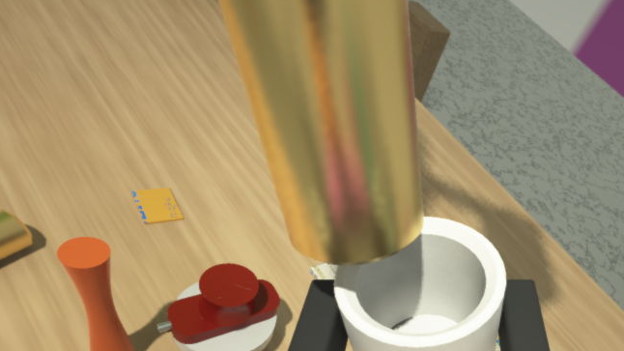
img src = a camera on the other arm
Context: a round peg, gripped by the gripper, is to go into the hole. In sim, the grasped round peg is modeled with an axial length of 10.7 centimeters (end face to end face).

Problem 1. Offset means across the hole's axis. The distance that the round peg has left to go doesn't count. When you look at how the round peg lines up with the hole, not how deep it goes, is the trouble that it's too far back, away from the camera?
Yes
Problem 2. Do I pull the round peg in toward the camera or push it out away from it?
Pull it in toward the camera, 5.5 mm.
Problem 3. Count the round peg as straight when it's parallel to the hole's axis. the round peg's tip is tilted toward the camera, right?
yes
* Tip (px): (359, 234)
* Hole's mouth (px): (420, 271)
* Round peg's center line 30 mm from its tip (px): (328, 58)
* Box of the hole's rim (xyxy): [353, 227, 486, 326]
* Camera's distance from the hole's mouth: 8.2 cm
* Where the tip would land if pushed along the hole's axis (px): (365, 259)
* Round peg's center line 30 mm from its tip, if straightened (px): (325, 72)
